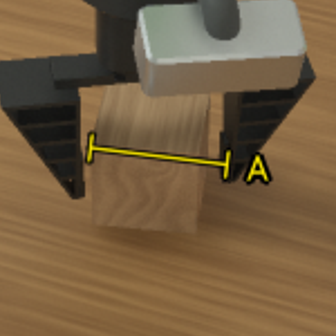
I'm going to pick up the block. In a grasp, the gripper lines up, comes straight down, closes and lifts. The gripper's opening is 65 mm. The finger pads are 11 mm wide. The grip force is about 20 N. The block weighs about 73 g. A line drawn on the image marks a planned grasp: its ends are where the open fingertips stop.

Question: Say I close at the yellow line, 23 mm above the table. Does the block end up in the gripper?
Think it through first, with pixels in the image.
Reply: Open fingertips: (90, 147) and (227, 164)
Way in: clear.
The fingers overlap it by 25 mm from their tips.
Width at the pads: 49 mm
Once gripped, the pads press on it head-on.
Weight: about 73 g
Center of mass: (151, 154), 1 mm horizontally from the middle of where it's gripped
The pads can hold that.
Answer: Yes.
